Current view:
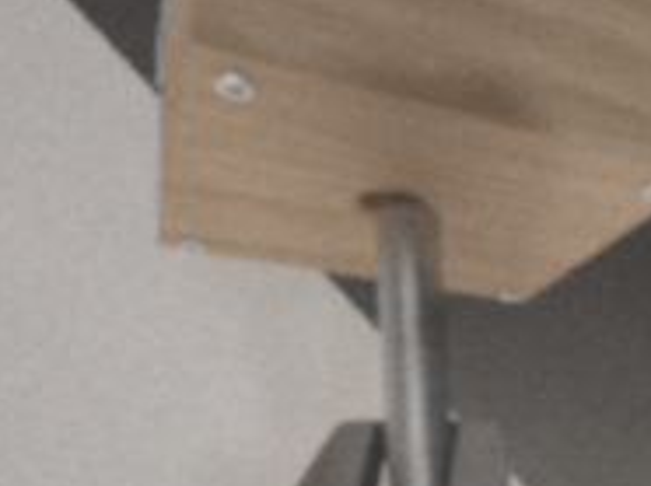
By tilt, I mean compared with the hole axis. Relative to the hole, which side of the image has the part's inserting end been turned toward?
Left

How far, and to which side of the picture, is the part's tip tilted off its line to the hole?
2.4° to the left

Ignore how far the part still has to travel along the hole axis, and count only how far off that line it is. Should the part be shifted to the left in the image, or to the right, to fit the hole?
It should be shifted to the left.

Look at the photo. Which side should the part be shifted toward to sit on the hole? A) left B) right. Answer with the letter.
A

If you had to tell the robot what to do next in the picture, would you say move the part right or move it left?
I'd say move it left.
